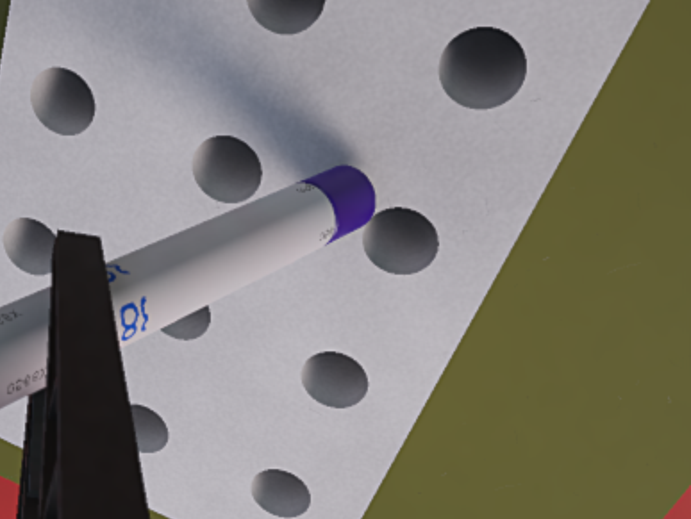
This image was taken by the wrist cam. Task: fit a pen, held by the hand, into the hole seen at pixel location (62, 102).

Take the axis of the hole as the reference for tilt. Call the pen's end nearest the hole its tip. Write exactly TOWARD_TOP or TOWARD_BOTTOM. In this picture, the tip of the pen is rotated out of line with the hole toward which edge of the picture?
TOWARD_BOTTOM
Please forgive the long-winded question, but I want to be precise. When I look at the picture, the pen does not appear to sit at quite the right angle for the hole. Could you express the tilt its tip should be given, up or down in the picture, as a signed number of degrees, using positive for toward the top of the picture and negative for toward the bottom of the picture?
+6°
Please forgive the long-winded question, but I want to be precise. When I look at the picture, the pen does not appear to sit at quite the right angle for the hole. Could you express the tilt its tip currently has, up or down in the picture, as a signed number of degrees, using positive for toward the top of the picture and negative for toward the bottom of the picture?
-6°
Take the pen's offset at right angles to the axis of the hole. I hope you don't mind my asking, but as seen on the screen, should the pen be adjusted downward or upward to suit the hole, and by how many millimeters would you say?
Upward, 6.7 mm
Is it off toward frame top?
No
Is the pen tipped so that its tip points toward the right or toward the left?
Its tip points toward the right.
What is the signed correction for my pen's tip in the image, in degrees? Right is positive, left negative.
-20°
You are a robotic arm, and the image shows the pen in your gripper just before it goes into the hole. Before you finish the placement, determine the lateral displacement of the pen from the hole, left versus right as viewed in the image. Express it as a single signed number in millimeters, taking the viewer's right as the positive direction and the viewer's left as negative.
+48.7 mm
